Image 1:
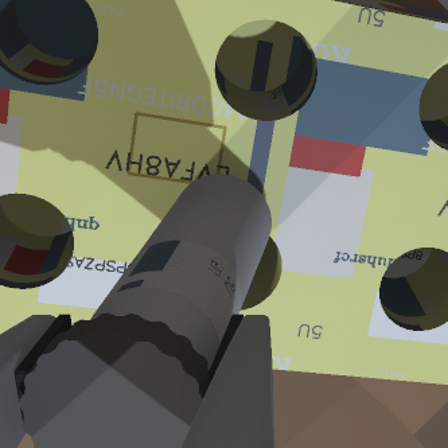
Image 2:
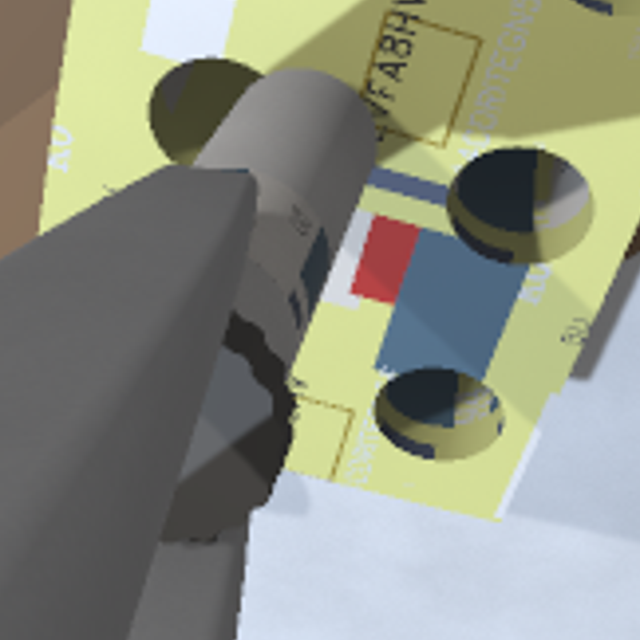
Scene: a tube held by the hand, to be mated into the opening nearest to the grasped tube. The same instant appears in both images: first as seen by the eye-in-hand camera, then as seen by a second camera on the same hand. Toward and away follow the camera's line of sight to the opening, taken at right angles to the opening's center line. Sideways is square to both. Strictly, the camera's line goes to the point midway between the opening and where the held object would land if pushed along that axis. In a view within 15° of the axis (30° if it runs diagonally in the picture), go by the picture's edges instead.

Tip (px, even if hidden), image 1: (224,218)
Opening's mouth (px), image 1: (233,267)
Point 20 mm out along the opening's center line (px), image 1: (236,297)
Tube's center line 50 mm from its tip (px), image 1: (174,308)
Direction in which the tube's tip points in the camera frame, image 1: [0.00, -0.35, 0.94]
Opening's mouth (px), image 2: (220,122)
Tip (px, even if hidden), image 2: (304,137)
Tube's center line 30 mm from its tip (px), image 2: (263,211)
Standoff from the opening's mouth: 4.2 mm
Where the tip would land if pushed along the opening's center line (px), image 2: (308,123)
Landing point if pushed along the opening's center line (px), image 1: (223,213)

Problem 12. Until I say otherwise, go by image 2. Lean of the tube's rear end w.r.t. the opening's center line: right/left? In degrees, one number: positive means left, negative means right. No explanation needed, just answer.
6

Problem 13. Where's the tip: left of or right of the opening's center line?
Right

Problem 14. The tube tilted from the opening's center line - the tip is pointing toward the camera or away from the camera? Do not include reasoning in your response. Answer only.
Away

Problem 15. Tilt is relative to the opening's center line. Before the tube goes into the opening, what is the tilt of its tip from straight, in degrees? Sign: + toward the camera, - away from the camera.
-11°

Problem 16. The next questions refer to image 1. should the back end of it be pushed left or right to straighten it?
right

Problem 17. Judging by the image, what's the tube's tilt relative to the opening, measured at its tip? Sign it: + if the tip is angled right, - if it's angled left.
13°
